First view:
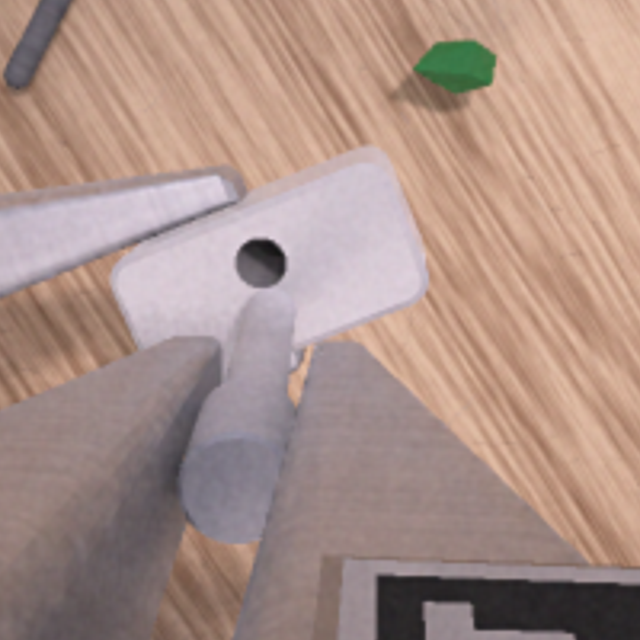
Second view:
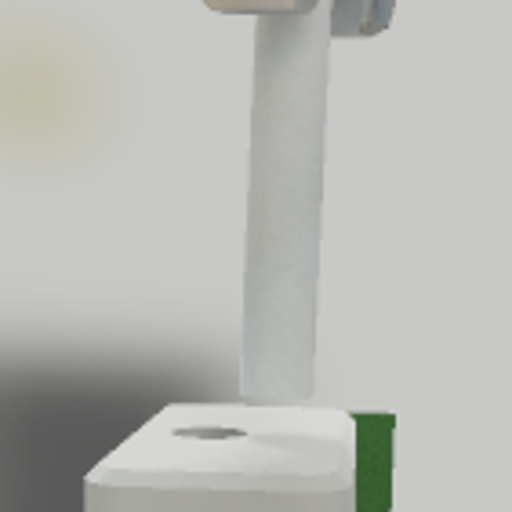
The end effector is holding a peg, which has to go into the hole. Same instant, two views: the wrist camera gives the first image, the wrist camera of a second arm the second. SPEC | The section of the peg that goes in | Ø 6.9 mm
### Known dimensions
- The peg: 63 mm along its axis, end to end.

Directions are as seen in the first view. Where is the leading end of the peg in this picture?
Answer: (270, 312)
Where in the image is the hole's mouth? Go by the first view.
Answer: (260, 263)
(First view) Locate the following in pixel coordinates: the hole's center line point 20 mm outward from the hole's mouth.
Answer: (242, 295)
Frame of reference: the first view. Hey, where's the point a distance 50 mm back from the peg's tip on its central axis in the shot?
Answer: (246, 435)
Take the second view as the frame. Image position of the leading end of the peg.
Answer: (275, 395)
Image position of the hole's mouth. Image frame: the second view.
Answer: (209, 432)
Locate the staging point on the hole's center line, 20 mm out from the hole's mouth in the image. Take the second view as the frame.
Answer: (213, 218)
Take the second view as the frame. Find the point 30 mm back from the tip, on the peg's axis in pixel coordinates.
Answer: (290, 70)
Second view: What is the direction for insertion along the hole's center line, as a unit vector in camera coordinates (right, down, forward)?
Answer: [-0.03, 0.99, 0.11]
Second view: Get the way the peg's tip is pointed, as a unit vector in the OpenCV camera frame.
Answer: [-0.05, 1.00, 0.06]
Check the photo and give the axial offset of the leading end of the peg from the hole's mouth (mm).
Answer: 3.8 mm
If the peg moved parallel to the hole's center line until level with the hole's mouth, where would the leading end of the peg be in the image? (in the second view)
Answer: (274, 436)
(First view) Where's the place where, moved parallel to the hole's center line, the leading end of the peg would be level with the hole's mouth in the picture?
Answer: (273, 305)
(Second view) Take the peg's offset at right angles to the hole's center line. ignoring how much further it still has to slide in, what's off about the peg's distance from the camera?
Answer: it's too close
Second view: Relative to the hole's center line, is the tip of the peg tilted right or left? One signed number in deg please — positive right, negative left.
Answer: -1
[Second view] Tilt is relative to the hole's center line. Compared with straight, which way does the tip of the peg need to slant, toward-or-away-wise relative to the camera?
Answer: Away from the camera
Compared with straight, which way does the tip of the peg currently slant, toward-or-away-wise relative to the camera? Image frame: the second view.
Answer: Toward the camera
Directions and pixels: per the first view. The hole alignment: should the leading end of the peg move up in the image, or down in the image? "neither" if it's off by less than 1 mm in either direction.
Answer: Up
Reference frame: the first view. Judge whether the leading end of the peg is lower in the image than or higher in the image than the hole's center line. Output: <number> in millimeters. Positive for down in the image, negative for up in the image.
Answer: +6.0
